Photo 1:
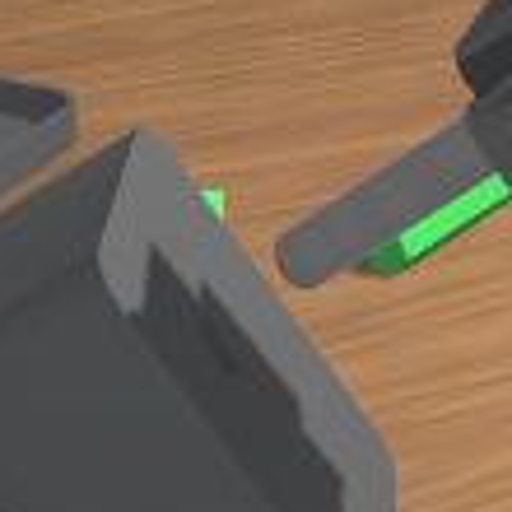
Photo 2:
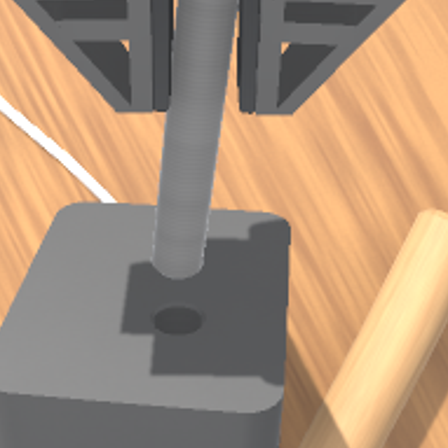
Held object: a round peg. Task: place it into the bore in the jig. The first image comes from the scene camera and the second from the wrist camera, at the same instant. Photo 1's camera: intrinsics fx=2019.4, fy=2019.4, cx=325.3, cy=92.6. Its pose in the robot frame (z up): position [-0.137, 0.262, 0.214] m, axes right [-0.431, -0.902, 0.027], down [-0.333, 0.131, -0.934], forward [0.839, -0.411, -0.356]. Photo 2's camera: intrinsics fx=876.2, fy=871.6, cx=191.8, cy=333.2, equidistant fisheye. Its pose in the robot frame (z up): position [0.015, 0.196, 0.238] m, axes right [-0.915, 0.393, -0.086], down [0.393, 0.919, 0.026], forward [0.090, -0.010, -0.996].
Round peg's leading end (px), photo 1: (288, 267)
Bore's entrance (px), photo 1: (221, 345)
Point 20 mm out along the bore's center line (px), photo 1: (391, 246)
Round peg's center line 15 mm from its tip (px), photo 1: (410, 188)
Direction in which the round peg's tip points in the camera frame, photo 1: [-0.78, 0.53, 0.34]
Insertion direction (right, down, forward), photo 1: [-0.83, 0.51, 0.22]
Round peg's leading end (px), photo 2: (176, 268)
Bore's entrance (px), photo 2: (177, 318)
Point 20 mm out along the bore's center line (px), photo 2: (178, 188)
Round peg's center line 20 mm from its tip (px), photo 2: (192, 130)
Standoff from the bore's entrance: 10.4 mm
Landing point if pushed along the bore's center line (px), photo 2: (176, 333)
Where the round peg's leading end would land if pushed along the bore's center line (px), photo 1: (200, 319)

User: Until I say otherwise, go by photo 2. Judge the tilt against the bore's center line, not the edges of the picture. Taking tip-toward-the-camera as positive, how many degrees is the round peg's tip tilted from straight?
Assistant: -5 degrees

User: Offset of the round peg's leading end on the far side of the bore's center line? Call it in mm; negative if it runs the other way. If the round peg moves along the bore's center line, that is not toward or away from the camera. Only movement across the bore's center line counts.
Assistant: -3.6

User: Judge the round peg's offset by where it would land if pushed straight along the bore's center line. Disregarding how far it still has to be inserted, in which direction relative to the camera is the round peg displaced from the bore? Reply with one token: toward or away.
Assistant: toward

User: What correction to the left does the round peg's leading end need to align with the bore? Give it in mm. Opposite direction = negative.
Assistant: -0.2

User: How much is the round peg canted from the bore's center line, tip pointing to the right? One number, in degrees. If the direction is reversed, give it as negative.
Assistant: -5

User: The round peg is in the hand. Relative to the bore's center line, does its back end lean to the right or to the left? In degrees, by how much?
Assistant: Right, 5°
